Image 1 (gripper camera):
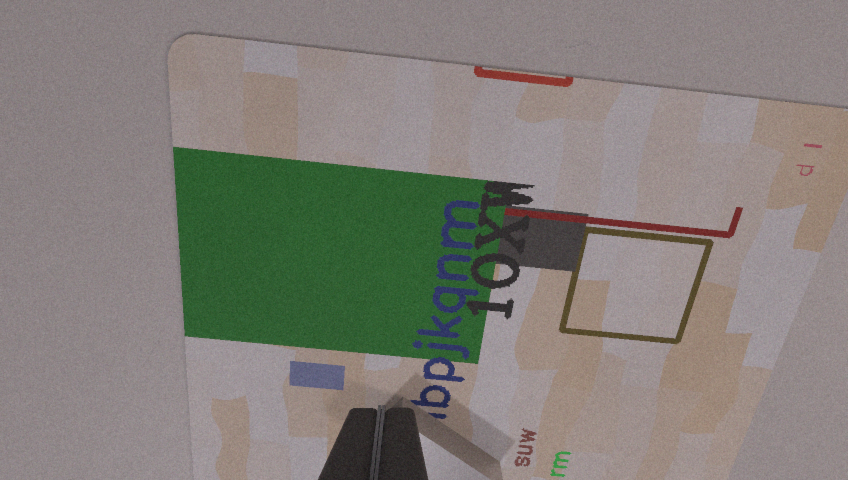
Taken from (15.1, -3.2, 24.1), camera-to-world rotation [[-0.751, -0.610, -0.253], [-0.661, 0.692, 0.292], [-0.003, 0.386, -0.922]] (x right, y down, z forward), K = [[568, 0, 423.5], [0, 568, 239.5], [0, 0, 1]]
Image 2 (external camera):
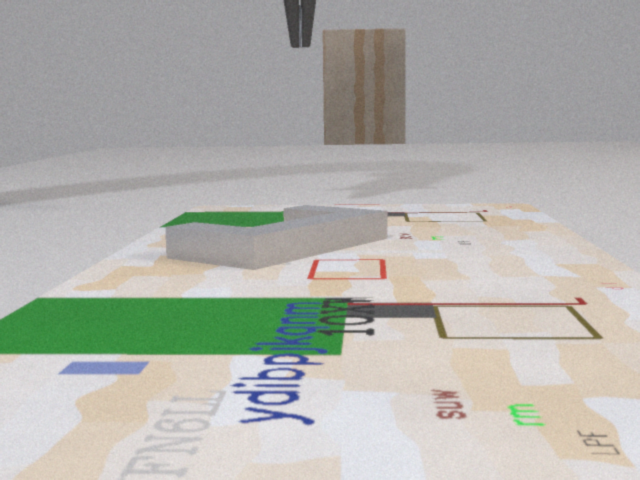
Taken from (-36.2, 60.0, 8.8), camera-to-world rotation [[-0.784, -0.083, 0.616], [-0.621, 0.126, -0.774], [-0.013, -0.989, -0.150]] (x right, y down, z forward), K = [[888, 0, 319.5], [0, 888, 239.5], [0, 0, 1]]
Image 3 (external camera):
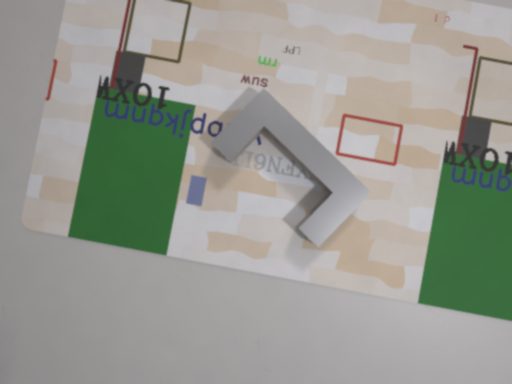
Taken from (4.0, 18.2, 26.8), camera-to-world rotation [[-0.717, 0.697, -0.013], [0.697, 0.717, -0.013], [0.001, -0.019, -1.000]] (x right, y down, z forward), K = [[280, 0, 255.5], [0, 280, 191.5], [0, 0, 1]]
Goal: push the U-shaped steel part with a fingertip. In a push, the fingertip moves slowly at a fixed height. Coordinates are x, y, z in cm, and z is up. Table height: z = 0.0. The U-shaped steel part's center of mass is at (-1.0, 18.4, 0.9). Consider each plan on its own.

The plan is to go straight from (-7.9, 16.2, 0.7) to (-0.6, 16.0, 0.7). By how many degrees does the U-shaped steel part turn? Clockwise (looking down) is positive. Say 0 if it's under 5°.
-26

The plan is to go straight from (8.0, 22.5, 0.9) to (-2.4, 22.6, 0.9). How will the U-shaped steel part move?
It slides, and turns counterclockwise by about 30° (seen from above).

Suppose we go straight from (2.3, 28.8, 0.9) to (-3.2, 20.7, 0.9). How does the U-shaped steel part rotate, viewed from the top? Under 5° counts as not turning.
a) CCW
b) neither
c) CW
a

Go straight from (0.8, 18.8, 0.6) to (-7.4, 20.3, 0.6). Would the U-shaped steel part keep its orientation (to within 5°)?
No

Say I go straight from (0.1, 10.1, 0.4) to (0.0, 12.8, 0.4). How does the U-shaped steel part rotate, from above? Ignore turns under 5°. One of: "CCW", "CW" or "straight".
straight

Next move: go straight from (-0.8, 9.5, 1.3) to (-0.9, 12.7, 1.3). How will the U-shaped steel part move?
It slides along with almost no turn.

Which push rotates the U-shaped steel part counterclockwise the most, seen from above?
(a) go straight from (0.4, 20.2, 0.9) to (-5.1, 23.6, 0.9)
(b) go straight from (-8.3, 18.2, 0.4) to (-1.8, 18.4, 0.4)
(a)

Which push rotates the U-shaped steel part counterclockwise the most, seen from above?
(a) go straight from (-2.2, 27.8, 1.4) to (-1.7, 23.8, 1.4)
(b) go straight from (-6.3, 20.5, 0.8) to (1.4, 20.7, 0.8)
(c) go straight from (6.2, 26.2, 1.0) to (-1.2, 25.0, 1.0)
(c)
